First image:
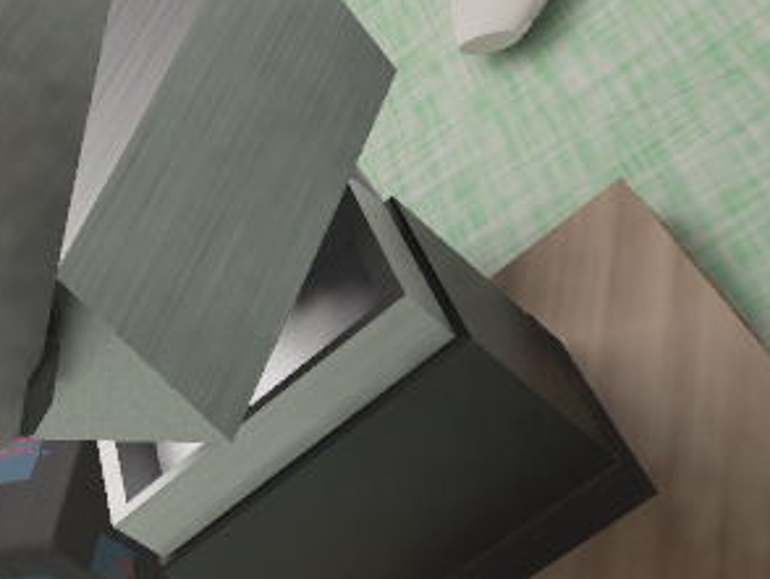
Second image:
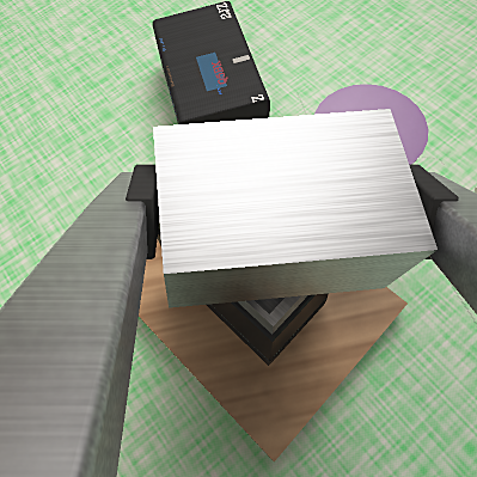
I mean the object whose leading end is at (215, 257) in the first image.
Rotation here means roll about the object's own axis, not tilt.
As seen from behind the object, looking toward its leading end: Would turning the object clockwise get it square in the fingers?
yes
